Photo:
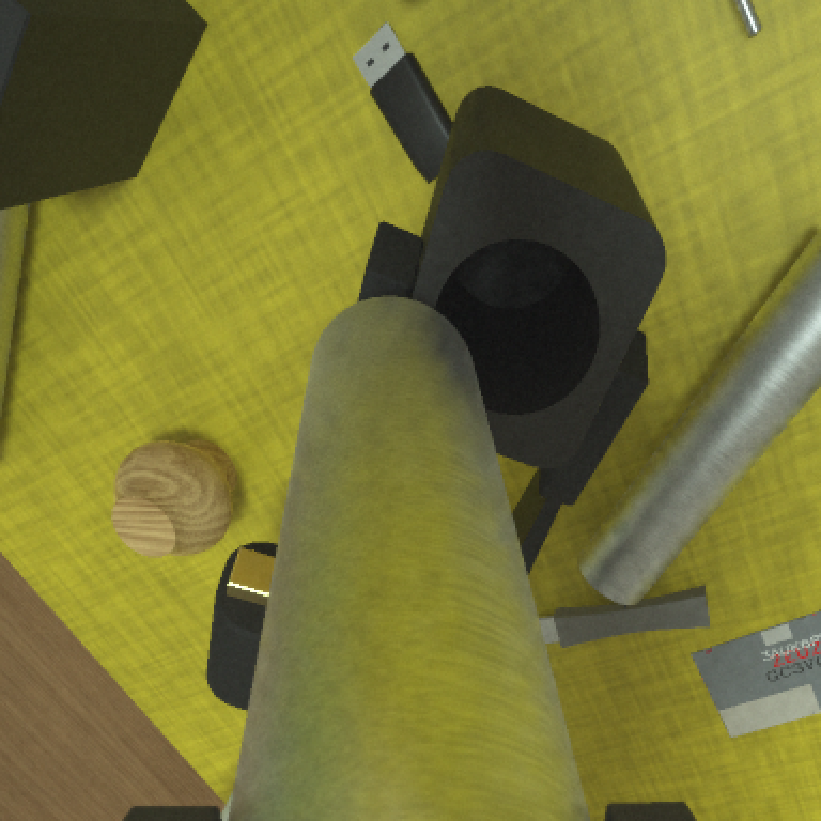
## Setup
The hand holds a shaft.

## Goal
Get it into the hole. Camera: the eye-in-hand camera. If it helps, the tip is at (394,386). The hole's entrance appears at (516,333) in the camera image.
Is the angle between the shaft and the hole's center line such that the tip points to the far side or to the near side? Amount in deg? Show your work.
If it were straight, the shaft would be seen about 24° from end-on
It's seen about 19° from end-on
Its back end leans 24 - 19 = 5° to the near side, so its tip points to the far side
Final answer: Far side, 5°
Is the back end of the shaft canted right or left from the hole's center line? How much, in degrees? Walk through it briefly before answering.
Tip at (394,386)
50 mm back along its center line: (399,513)
If it were straight, that would be at (365,534)
The difference has a component of 33.5 px right
At about 7.05 px/mm, that's 33.5 / 7.05 = 4.8 mm
Its back end leans asin(4.8 / 50) = 6° that way, so its tip points left
Final answer: Right, 6°
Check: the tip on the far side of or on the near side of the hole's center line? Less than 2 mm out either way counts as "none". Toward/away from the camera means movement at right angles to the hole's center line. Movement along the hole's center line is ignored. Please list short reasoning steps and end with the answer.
Tip at (394,386), hole at (516,333)
Gap along the axis ≈ 7.9 mm
Pushed straight in, it lands at (397,369)
Its miss has a component of 49.0 px to the far side
Scale that way ≈ 5.36 px/mm
Offset = 49.0 / 5.36 = 9.1 mm
Final answer: Far side
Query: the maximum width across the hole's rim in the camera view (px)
176 px
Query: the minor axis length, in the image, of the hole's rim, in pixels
166 px
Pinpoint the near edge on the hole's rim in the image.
(528,240)
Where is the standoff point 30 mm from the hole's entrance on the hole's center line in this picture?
(520,403)
